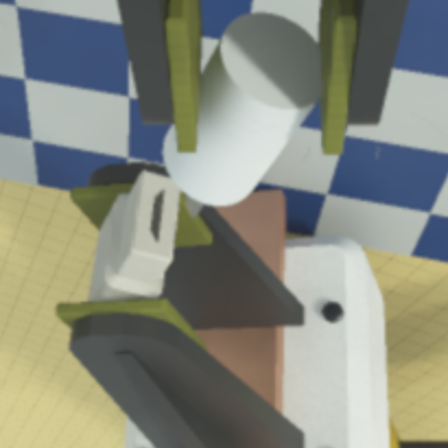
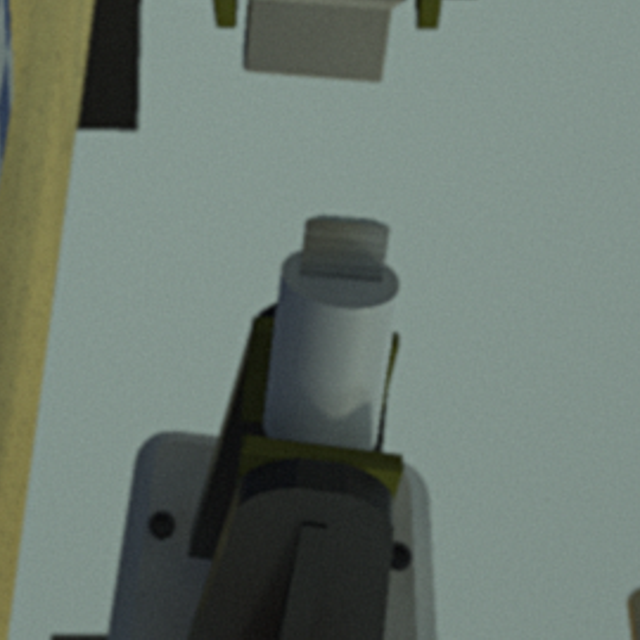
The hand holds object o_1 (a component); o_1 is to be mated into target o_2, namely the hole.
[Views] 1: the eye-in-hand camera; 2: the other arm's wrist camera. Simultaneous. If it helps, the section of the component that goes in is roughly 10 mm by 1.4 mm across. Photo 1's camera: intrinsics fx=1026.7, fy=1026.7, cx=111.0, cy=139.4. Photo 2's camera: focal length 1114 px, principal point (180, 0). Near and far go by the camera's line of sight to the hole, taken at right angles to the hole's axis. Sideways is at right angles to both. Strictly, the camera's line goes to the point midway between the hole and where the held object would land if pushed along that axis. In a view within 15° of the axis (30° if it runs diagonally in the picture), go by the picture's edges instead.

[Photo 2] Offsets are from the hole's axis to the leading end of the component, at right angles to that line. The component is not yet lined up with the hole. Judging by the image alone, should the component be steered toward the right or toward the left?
Toward the left
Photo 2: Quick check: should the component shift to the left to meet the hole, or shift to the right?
It should shift to the left.
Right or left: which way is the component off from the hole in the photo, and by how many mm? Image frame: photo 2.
Right, 6 mm
